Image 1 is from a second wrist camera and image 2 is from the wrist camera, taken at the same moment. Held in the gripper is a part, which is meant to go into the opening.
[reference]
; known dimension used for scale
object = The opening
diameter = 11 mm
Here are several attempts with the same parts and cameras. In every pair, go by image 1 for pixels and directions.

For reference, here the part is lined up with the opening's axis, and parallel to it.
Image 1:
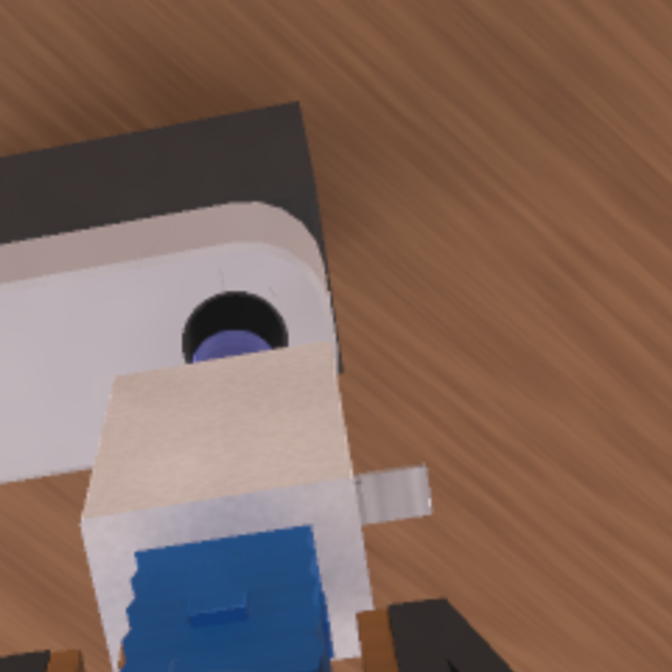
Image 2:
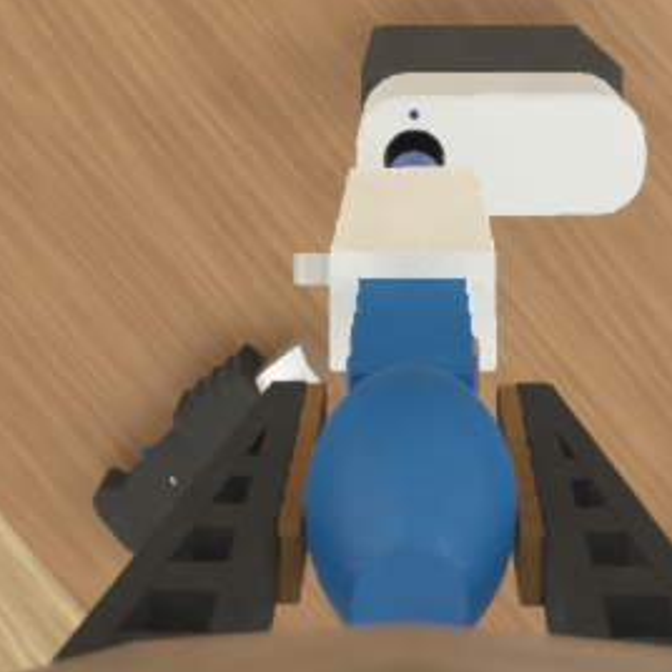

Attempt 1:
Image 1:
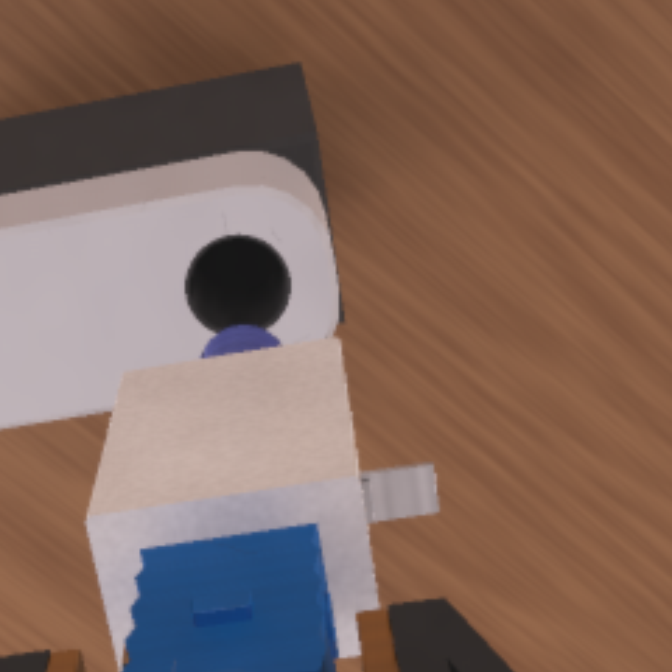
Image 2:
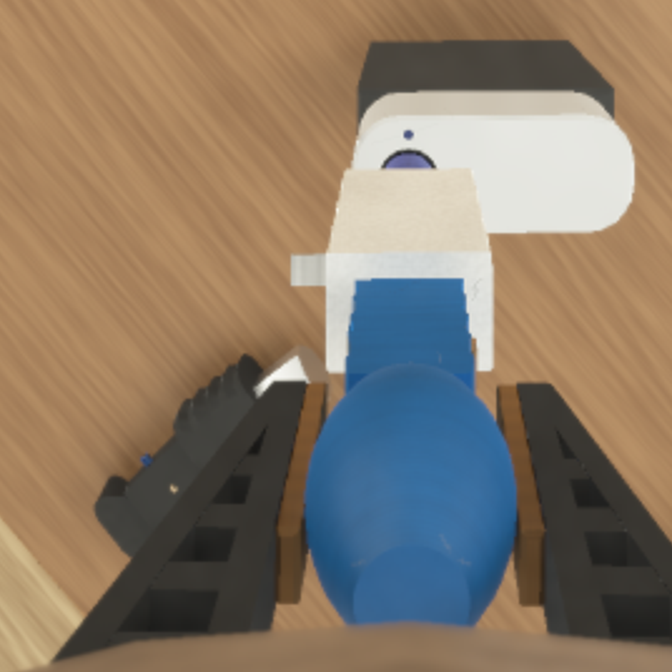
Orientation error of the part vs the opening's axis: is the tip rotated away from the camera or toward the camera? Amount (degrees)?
0 degrees

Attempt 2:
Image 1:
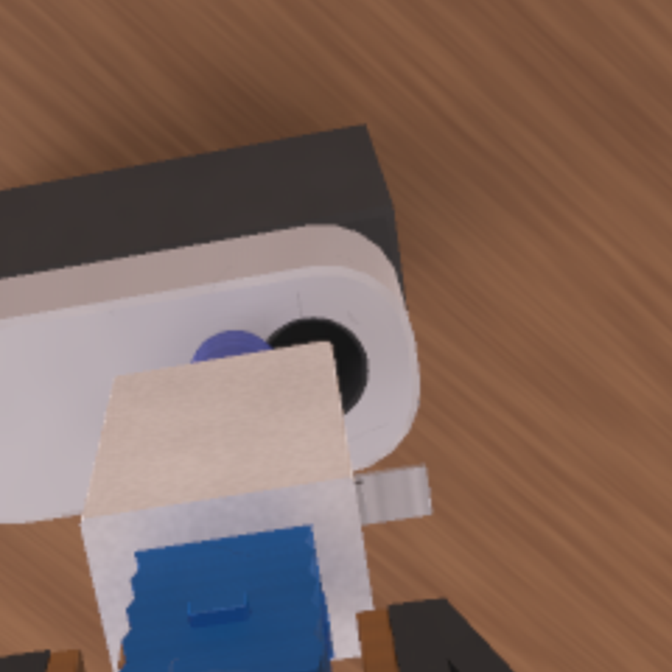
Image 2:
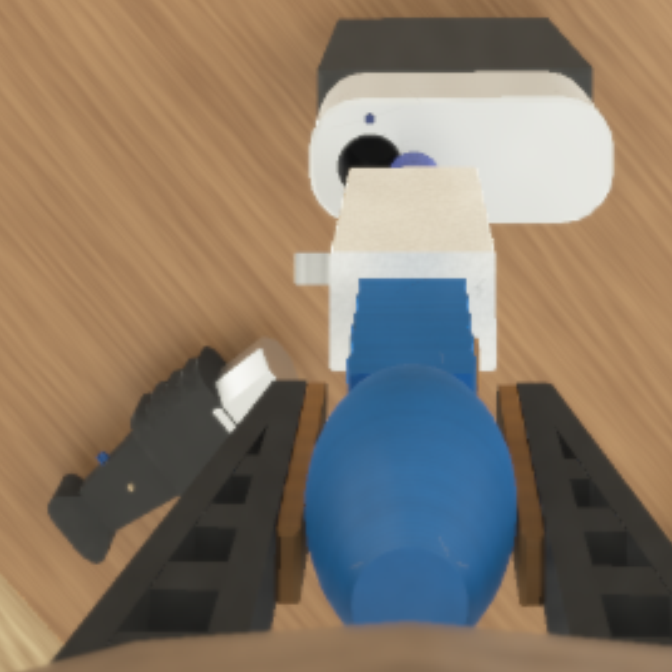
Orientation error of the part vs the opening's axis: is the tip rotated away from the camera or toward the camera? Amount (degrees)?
1 degree toward

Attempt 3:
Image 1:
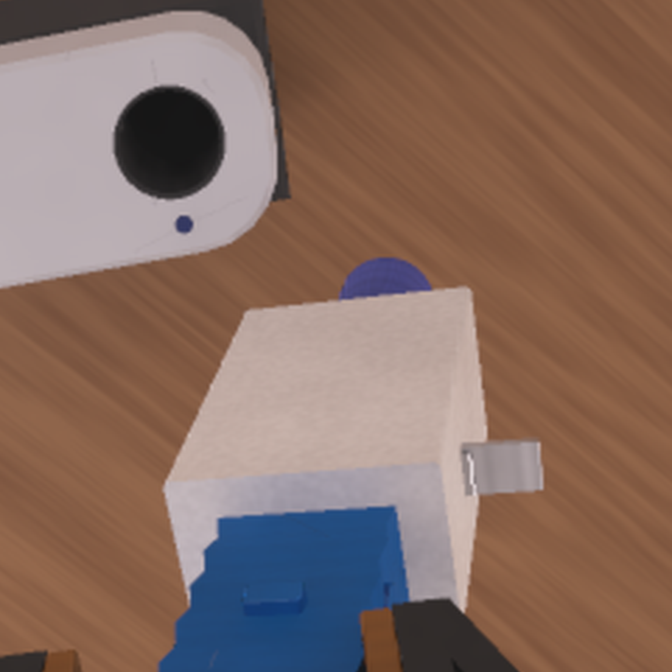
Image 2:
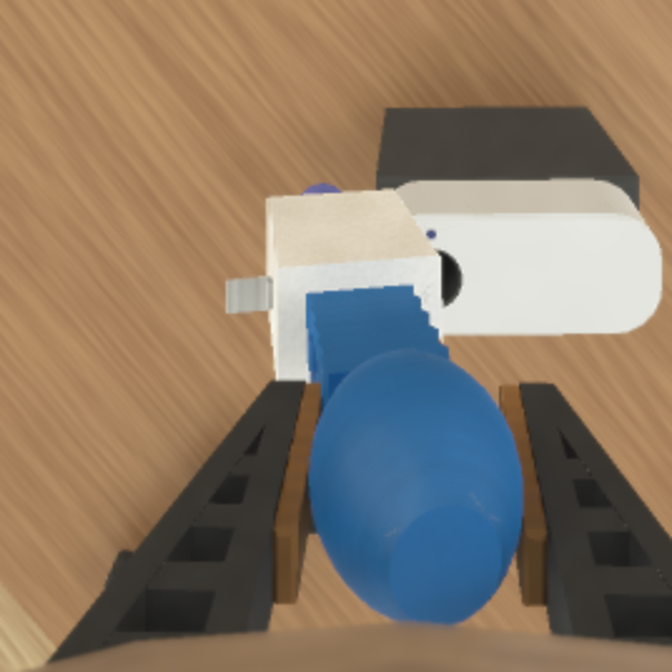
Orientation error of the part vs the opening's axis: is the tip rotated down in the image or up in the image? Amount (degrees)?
7 degrees up
